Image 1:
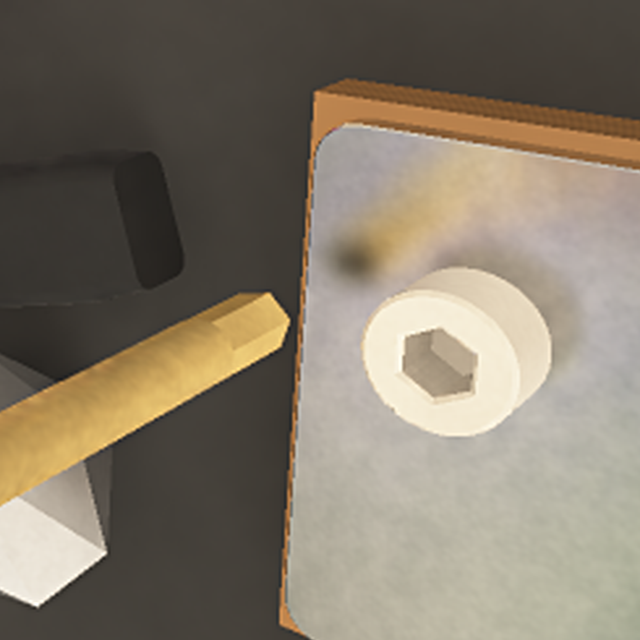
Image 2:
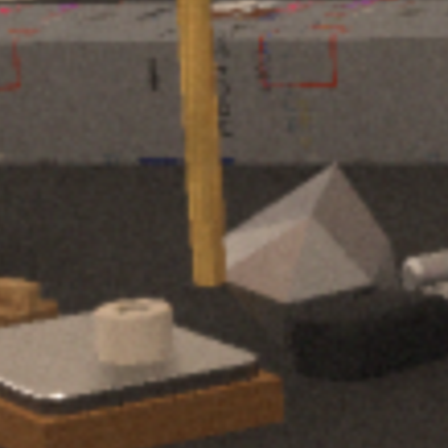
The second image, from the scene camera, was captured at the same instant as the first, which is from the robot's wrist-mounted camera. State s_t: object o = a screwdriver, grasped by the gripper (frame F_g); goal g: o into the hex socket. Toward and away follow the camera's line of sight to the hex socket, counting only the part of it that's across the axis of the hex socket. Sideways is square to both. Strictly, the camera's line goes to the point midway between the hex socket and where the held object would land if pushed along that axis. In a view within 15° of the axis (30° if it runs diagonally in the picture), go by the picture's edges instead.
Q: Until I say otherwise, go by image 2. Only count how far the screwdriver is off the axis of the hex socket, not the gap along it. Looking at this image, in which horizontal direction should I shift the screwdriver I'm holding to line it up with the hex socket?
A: To the left.
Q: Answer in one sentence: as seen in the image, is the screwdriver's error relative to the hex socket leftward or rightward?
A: Its error is rightward.
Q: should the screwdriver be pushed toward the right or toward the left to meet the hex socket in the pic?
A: toward the left
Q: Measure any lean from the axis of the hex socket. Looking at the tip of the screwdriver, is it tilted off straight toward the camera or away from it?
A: Away
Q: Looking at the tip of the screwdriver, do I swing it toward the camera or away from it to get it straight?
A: Toward
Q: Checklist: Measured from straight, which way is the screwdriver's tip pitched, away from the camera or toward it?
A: The tip is pitched 2° away from the camera.
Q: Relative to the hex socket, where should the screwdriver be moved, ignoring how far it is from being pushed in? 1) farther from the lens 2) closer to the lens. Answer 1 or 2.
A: 2
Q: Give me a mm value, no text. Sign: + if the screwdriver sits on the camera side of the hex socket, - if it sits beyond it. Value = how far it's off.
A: -5
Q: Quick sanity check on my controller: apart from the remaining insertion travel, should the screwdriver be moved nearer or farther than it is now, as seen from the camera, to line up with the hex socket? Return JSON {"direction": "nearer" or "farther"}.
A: {"direction": "nearer"}
